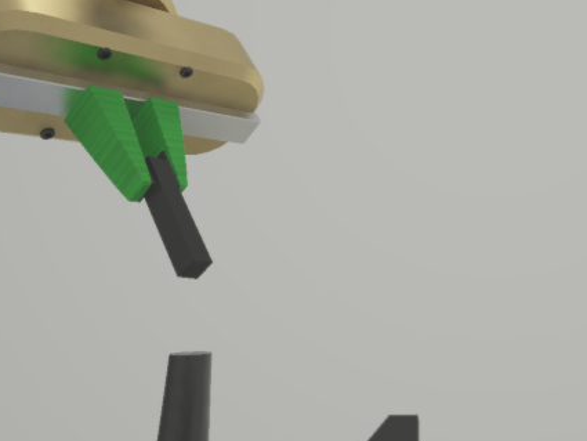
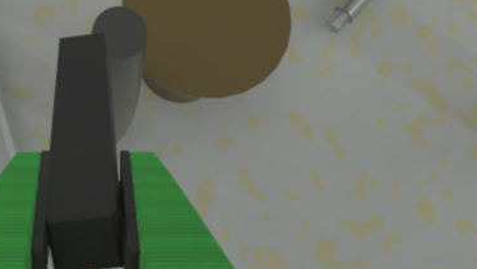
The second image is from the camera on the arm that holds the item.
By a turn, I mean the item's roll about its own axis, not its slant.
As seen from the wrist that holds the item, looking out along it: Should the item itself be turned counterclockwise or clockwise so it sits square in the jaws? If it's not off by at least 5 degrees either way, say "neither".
clockwise
